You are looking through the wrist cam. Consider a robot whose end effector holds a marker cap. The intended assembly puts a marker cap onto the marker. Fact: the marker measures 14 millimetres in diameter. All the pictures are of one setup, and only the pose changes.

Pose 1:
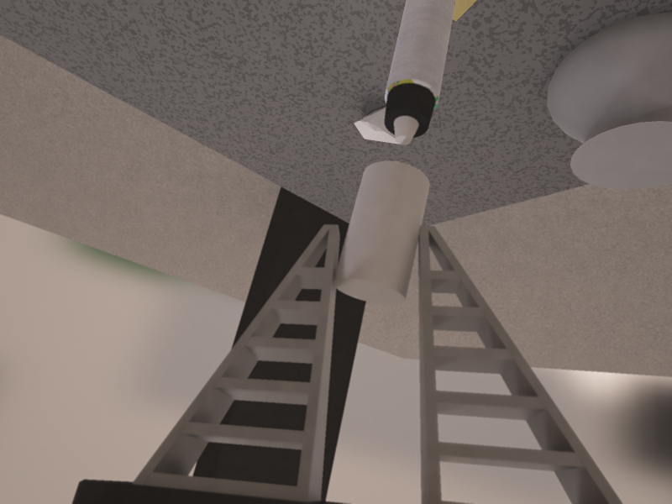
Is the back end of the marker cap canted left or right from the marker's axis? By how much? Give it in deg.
Left, 2.2 degrees
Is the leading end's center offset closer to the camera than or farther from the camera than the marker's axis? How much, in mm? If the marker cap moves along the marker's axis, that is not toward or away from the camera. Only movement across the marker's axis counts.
Farther, 2 mm
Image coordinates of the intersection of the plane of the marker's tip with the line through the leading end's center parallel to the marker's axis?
(403, 144)

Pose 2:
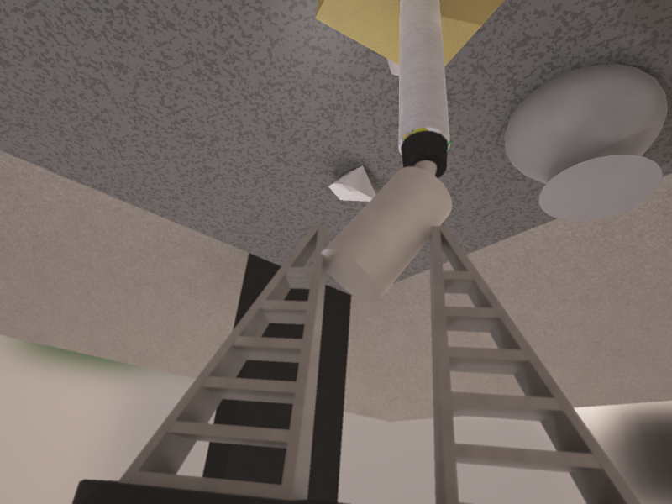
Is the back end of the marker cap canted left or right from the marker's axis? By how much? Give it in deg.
Left, 33.3 degrees
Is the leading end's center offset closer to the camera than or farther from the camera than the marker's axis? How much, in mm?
Closer, 5 mm
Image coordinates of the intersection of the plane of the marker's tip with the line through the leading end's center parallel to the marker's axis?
(422, 172)

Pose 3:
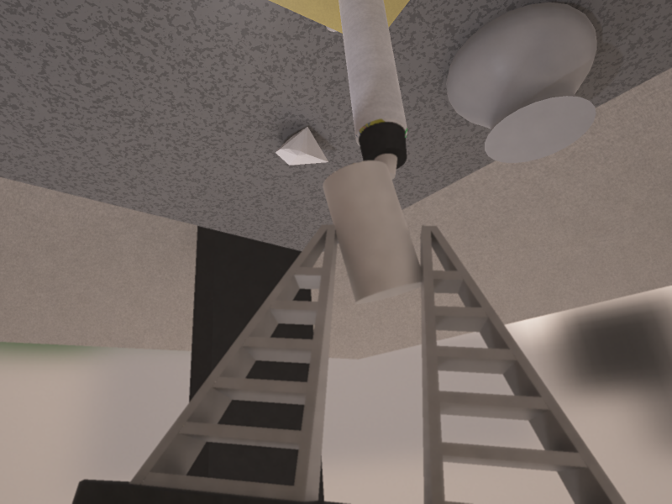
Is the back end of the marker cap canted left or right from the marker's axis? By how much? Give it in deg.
Right, 9.1 degrees
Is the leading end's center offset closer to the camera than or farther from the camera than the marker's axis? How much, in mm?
Closer, 8 mm
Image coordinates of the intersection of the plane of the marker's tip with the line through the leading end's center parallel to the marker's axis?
(353, 166)

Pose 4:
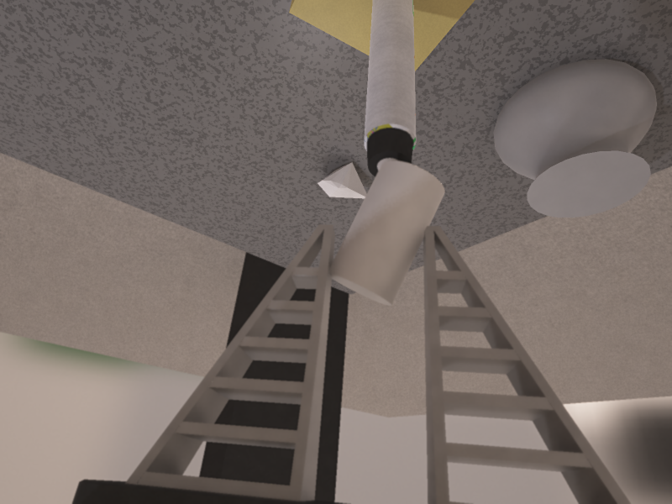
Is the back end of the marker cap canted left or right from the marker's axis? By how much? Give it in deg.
Left, 24.2 degrees
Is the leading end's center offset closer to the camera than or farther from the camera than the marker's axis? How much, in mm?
Closer, 6 mm
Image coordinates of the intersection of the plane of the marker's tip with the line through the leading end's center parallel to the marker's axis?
(412, 166)

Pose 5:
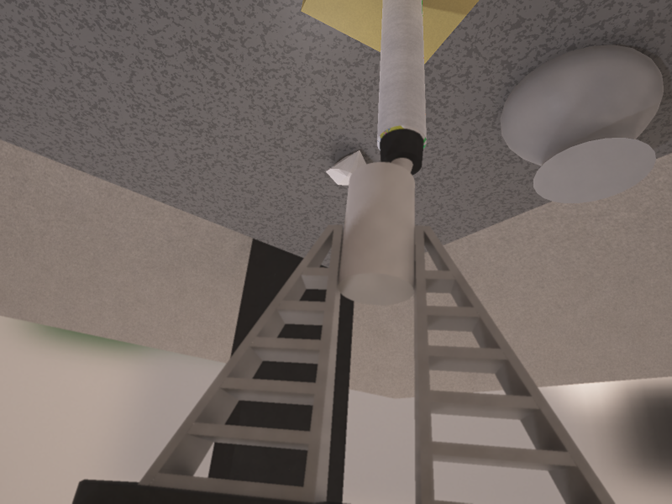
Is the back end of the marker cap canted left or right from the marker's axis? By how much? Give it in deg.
Left, 1.0 degrees
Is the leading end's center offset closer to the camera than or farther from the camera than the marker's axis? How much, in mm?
Closer, 9 mm
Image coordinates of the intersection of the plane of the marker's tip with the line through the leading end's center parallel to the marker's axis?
(382, 160)

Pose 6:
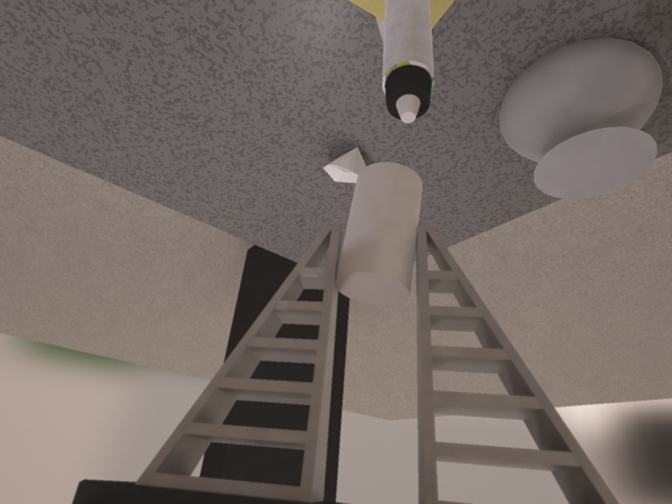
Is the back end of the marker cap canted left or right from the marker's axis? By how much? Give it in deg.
Left, 6.5 degrees
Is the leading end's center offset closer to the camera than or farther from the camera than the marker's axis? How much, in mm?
Farther, 6 mm
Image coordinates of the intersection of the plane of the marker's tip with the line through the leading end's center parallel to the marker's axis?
(390, 133)

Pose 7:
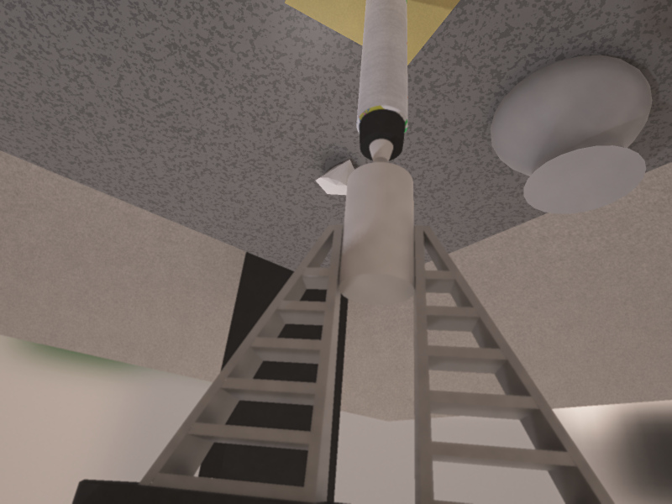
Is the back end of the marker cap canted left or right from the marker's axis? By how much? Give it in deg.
0.0 degrees
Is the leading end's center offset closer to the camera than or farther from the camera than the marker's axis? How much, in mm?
0 mm
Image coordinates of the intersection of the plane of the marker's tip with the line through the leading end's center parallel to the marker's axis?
(380, 162)

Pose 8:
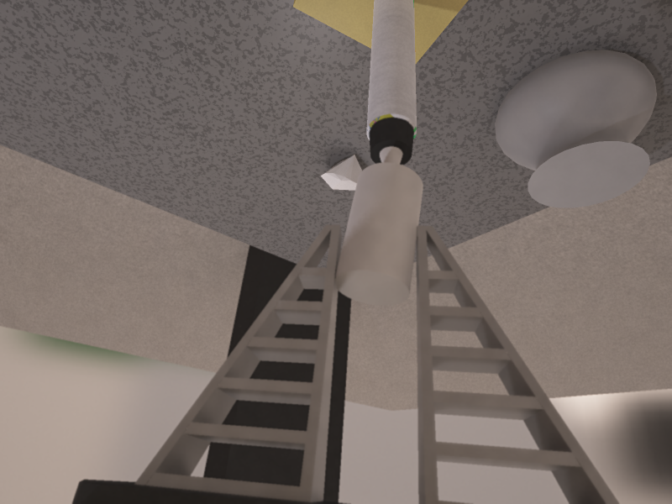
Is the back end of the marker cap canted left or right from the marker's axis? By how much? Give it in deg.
Left, 6.9 degrees
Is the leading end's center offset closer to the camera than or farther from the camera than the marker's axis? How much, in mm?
Closer, 4 mm
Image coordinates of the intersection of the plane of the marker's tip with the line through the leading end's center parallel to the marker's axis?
(390, 158)
